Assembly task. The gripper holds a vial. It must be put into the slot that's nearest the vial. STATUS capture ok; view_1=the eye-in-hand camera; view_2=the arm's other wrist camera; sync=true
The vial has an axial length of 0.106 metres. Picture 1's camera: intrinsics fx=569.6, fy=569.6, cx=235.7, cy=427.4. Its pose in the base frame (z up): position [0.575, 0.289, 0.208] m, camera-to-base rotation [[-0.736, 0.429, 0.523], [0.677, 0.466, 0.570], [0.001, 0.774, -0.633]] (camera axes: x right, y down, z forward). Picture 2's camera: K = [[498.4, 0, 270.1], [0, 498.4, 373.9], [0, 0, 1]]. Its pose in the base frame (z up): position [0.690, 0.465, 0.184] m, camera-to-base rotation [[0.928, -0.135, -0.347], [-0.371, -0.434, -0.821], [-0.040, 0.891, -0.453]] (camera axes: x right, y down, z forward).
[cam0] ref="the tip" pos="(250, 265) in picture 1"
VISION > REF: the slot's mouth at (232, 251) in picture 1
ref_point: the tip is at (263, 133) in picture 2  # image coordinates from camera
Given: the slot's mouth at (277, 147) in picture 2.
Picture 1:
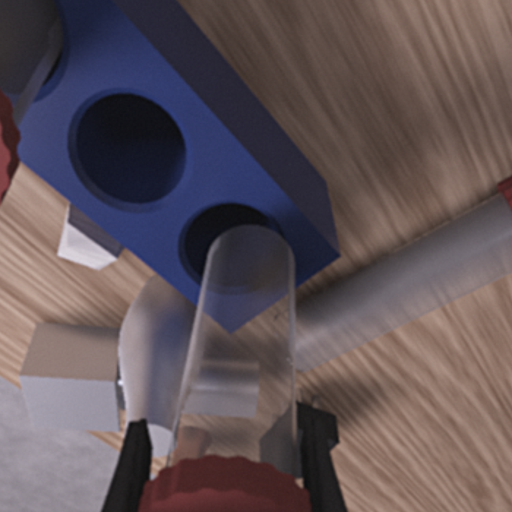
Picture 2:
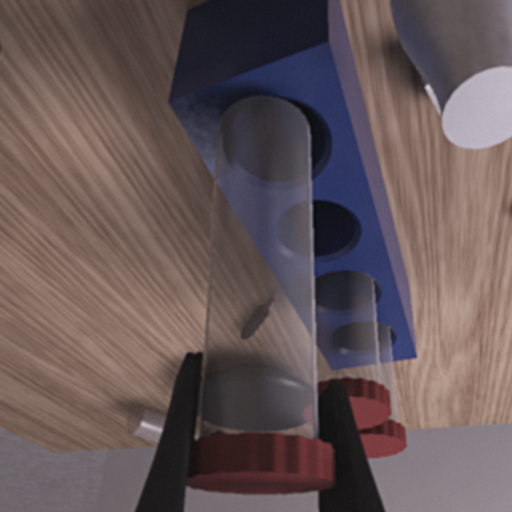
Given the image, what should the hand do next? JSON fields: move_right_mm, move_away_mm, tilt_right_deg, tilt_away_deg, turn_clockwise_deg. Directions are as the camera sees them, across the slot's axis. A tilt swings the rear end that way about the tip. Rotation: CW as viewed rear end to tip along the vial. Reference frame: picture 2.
{"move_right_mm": 4.5, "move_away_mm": 5.8, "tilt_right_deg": -2, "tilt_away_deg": -6, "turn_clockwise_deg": 0}
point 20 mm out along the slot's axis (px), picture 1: (231, 289)
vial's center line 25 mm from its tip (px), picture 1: (246, 308)
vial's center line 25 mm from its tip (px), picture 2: (262, 200)
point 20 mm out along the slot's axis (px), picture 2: (275, 193)
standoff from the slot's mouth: 1.6 mm
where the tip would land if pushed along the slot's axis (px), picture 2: (263, 130)
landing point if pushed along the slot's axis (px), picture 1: (250, 262)
